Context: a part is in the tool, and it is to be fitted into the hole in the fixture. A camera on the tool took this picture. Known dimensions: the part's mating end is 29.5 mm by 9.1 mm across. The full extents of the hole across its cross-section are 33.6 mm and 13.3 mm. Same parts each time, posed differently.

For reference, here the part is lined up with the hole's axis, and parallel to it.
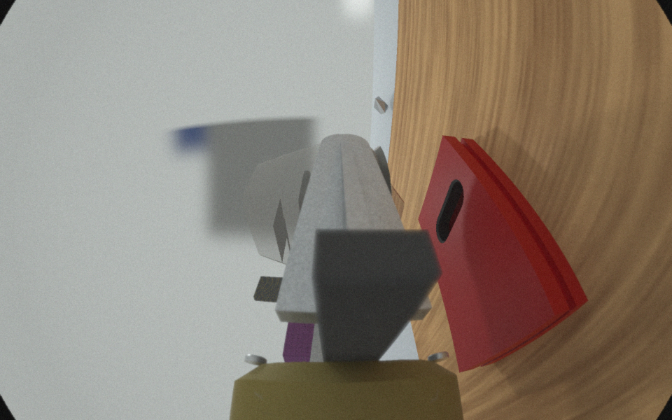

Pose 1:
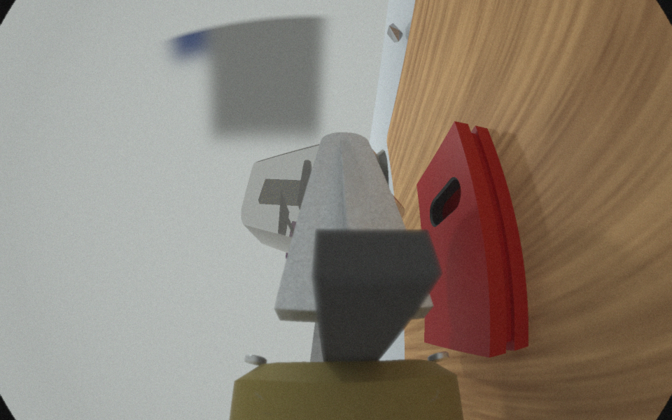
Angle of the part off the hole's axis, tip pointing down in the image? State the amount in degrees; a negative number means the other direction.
1

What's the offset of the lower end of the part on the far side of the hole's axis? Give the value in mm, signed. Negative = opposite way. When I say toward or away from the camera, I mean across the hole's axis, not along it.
-2.9

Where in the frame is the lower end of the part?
(400, 215)

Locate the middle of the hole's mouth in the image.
(443, 203)

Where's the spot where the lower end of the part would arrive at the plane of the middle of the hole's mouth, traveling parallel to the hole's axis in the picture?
(445, 218)

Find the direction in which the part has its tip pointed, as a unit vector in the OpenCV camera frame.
[1.00, 0.07, -0.02]

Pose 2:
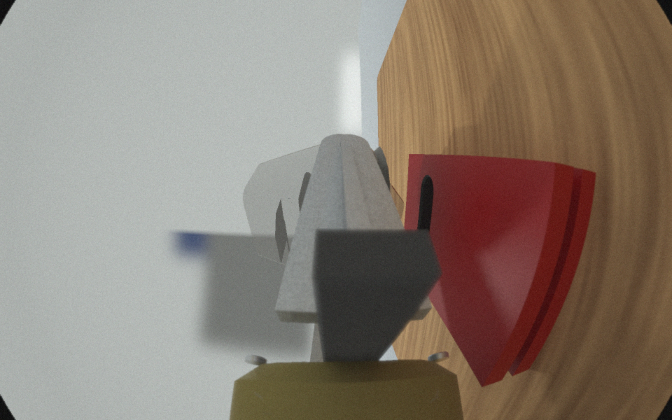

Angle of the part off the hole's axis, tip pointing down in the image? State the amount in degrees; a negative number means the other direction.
1

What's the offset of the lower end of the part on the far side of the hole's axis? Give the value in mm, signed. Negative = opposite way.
2.6

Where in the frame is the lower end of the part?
(401, 213)

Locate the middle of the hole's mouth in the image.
(424, 214)

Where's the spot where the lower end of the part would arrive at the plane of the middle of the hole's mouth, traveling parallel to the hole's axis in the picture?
(422, 213)

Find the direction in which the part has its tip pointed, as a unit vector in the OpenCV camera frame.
[1.00, 0.02, 0.00]

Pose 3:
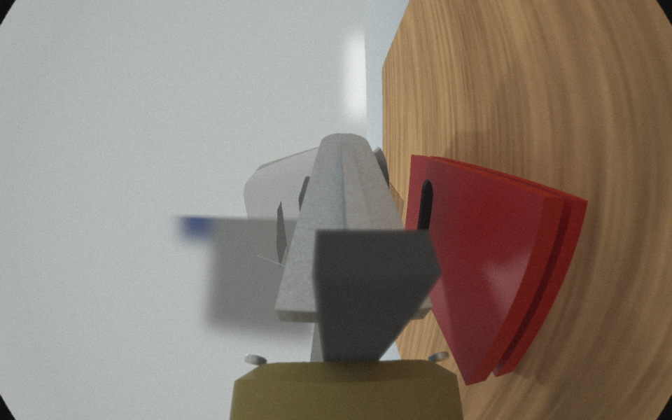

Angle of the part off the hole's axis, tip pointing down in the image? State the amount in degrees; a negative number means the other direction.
0

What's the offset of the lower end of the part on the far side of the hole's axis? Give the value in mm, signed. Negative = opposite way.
-1.7

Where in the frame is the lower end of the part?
(401, 212)

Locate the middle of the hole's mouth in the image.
(424, 217)

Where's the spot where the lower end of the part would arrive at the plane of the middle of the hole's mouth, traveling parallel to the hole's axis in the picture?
(425, 213)

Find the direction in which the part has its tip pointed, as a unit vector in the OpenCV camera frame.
[1.00, 0.02, -0.01]

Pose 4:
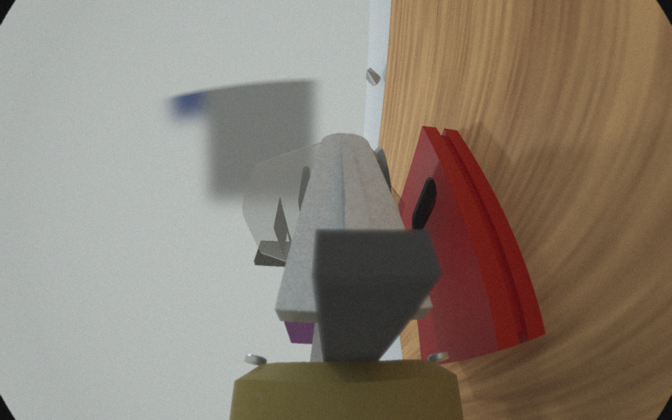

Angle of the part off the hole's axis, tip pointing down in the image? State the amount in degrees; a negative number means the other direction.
0

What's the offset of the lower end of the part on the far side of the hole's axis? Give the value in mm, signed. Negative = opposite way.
-0.4

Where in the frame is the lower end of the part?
(401, 212)

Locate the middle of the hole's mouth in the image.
(422, 209)

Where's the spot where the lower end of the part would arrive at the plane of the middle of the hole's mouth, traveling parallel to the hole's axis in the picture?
(423, 212)

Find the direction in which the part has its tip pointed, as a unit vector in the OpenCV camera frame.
[1.00, 0.01, 0.01]

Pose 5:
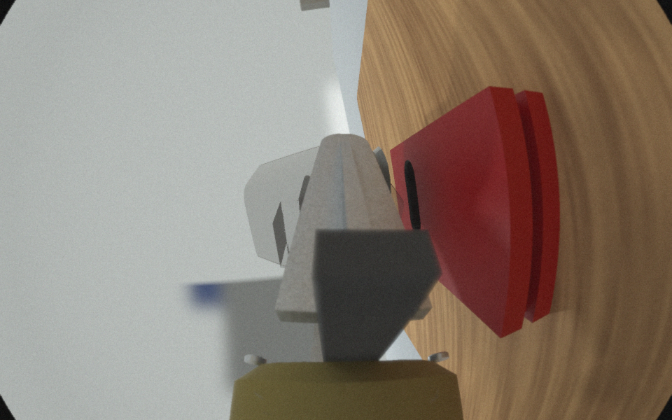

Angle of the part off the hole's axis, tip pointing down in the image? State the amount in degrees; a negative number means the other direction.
10

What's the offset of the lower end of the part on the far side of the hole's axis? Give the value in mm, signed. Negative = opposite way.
-2.4

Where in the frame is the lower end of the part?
(401, 212)

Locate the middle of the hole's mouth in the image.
(412, 197)

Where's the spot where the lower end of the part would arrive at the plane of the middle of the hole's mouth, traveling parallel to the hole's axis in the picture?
(416, 210)

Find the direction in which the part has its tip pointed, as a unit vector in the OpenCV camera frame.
[1.00, 0.01, 0.01]

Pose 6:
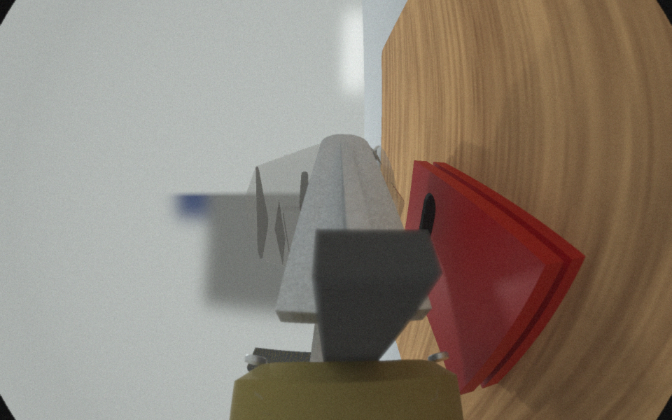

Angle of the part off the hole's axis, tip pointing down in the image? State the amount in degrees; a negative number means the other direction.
-2

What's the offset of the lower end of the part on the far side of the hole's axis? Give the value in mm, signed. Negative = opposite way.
-0.6

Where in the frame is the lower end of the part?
(400, 210)

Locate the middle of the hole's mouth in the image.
(425, 229)

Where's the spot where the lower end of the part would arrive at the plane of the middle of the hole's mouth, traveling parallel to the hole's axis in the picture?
(425, 210)

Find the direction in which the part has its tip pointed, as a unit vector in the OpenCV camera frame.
[1.00, -0.02, 0.08]
